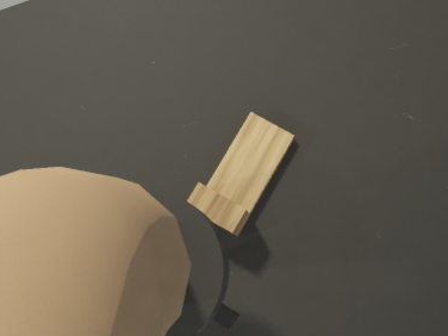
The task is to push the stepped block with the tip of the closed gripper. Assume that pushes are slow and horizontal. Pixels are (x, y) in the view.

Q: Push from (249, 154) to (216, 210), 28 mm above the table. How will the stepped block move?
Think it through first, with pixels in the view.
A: In the view, it goes mostly down.
The center of mass is at (234, 187). Projected to the push's height, it's at (231, 184).
The push's line passes through the center of mass.
Pushing down, through the center of mass, slides it with almost no turn.
Answer: It slides along with almost no turn.
